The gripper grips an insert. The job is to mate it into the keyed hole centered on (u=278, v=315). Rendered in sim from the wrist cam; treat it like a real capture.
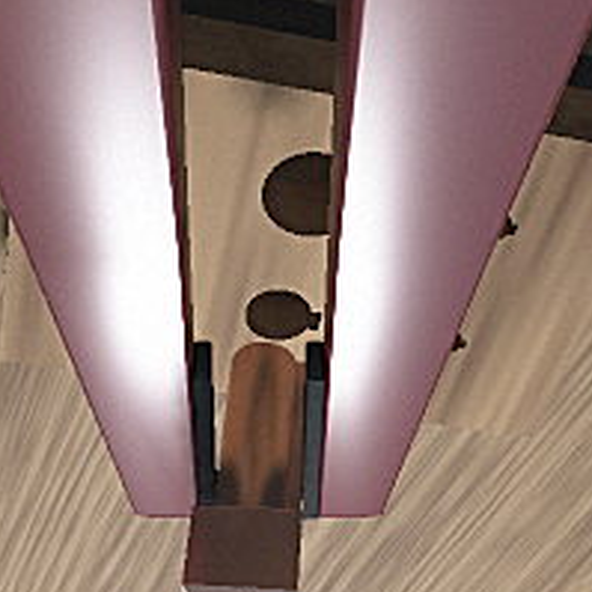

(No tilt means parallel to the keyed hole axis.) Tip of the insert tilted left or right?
Right

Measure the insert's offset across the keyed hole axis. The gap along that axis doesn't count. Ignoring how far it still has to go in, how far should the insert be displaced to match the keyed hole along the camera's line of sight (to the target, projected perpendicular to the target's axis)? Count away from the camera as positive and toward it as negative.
+9.5 mm

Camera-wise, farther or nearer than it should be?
Nearer

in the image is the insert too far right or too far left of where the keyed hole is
too far left

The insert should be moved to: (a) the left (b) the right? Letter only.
b

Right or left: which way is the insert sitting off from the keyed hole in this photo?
left

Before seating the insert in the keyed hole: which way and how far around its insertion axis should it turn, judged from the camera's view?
clockwise 12°

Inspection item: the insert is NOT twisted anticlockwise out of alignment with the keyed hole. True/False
False

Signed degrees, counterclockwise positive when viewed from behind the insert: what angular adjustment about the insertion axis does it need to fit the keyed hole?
-12
